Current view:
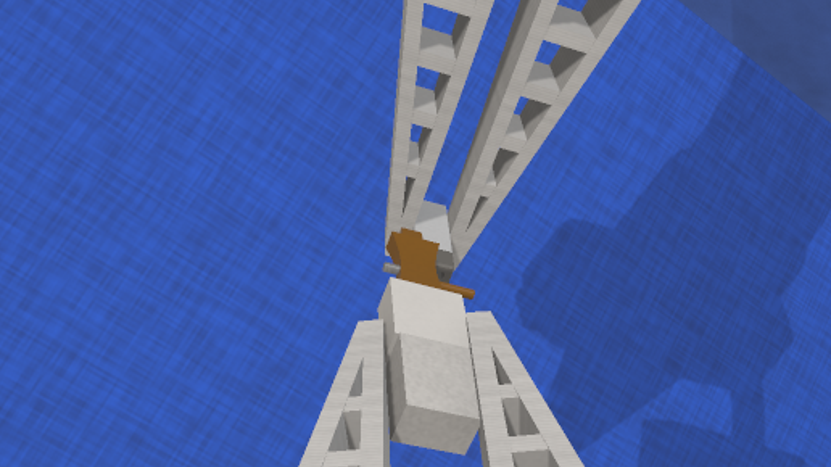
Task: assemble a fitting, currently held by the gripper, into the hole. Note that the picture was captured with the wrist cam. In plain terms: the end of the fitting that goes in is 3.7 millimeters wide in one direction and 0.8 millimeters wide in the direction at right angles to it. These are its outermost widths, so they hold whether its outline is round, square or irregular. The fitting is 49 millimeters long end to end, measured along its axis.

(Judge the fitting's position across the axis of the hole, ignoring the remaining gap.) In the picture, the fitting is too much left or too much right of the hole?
Too much left
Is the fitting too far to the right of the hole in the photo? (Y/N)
N
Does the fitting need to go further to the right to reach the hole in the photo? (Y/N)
Y
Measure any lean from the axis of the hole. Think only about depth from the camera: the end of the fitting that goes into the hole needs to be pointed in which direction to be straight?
Away from the camera
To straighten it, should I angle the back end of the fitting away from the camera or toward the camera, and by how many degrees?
Toward the camera, 2.2 degrees
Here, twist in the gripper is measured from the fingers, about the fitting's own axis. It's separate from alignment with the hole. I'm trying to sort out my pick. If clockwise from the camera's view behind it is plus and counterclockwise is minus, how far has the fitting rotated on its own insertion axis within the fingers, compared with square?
23.1°
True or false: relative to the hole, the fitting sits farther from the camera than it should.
False
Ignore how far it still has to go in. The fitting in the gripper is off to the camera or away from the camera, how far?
To the camera, 11 mm.
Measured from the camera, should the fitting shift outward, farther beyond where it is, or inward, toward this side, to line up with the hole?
Outward
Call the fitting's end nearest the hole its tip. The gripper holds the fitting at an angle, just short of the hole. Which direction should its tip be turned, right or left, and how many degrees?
Right, 1.8 degrees
